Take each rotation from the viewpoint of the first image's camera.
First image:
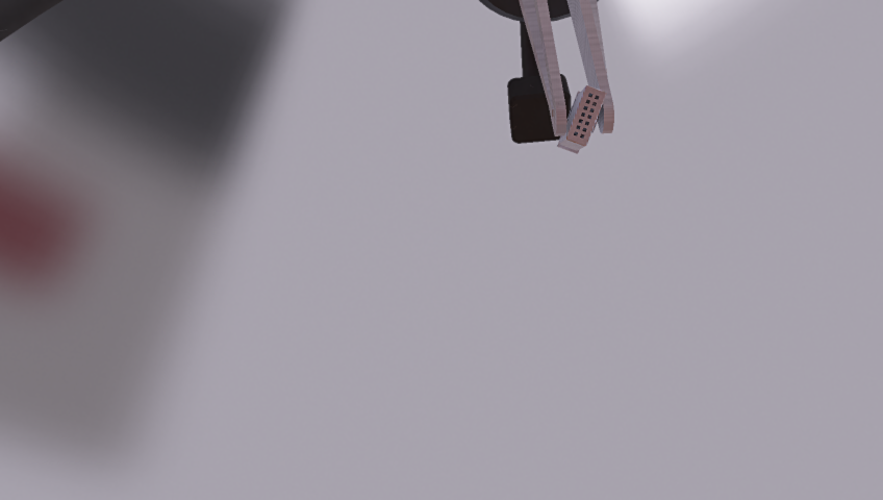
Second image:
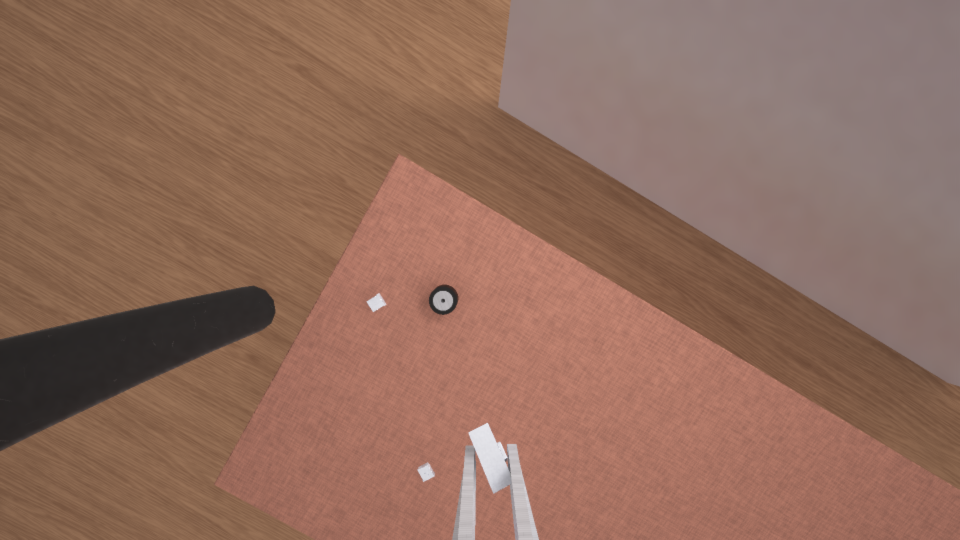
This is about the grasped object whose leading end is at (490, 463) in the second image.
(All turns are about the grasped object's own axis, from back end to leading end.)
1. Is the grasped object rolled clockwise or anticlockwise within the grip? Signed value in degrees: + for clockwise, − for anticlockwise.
23
